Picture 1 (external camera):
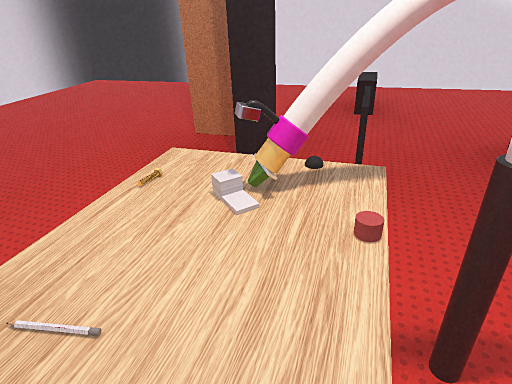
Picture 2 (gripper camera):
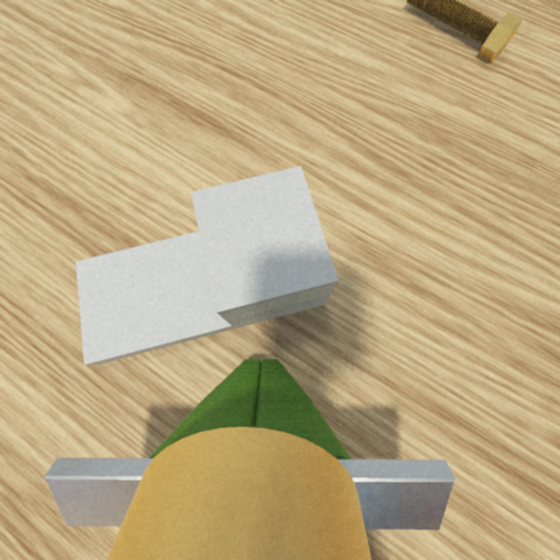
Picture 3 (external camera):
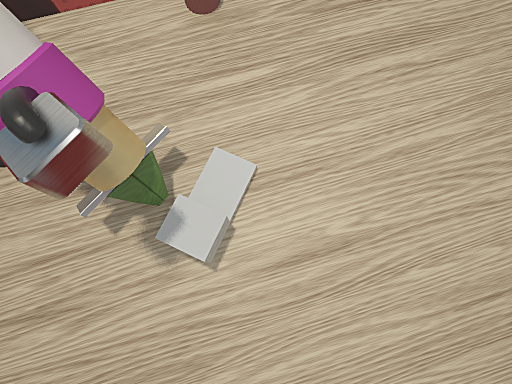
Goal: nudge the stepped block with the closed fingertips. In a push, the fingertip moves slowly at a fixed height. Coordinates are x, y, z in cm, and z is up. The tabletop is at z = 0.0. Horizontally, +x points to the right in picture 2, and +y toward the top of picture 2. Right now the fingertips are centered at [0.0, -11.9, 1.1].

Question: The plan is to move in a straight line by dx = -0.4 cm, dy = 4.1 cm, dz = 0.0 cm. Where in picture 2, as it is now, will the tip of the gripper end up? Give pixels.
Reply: [254, 278]

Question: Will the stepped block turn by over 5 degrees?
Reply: Yes.

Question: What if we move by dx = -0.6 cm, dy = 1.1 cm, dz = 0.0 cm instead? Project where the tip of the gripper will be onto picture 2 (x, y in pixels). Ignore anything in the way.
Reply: [247, 347]

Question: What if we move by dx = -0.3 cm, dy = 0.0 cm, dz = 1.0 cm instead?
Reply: [250, 375]

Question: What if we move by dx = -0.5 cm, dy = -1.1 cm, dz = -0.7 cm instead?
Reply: [252, 403]
